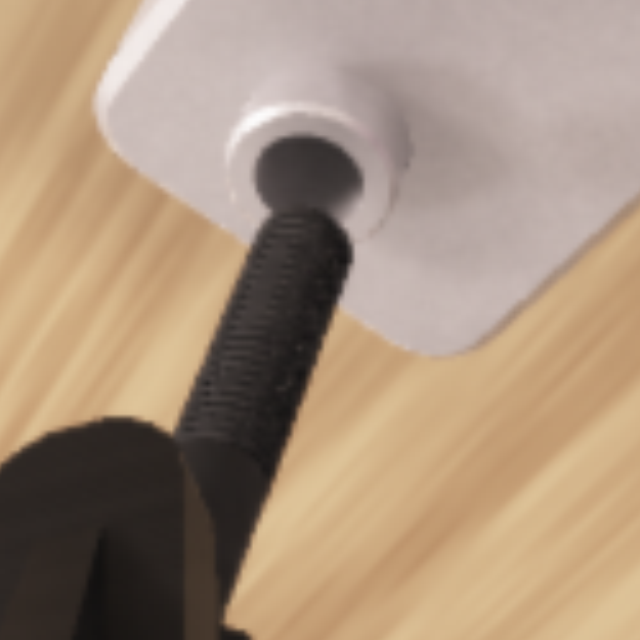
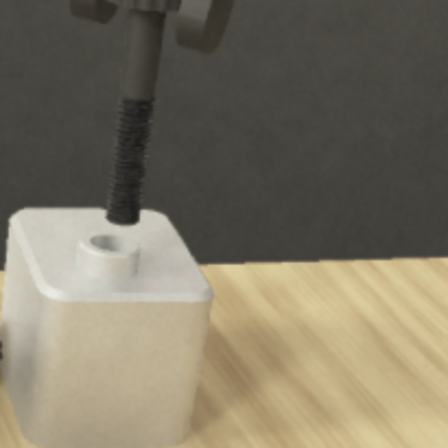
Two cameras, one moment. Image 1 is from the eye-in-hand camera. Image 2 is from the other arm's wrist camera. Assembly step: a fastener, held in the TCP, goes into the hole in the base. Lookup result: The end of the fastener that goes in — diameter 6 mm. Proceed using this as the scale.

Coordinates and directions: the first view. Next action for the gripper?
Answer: Move the fastener 1.1 mm to the left and 1.1 mm toward the viewer. Then push it straight in.
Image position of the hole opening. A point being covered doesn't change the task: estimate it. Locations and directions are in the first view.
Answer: [308, 182]
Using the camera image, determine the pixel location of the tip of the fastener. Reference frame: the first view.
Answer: [305, 245]
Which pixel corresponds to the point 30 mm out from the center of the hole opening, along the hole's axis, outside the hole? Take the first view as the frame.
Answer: [178, 522]
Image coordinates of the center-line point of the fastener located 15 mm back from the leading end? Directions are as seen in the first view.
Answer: [243, 405]
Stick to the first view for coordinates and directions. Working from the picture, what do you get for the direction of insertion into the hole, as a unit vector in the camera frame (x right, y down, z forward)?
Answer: [0.26, -0.68, 0.68]
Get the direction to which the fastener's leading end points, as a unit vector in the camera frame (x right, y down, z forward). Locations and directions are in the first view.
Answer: [0.27, -0.67, 0.70]
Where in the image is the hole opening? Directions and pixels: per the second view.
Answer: [109, 242]
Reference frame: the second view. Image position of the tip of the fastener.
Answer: [122, 219]
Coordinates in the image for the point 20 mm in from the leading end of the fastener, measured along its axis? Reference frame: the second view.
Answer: [136, 101]
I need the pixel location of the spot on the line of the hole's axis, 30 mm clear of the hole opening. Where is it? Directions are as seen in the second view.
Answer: [133, 65]
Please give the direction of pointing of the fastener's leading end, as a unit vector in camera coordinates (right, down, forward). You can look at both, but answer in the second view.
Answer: [-0.07, 0.82, 0.56]
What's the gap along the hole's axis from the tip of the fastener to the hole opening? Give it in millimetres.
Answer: 4.4 mm
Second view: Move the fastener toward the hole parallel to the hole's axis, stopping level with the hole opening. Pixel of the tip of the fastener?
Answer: [118, 244]
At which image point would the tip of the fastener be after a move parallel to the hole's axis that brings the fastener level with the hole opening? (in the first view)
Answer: [321, 202]
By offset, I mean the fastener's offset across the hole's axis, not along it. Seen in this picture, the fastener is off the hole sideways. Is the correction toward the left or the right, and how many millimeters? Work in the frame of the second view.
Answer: Toward the left, 1.5 mm
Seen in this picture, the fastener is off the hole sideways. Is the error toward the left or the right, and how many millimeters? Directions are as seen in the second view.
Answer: Toward the right, 1.5 mm
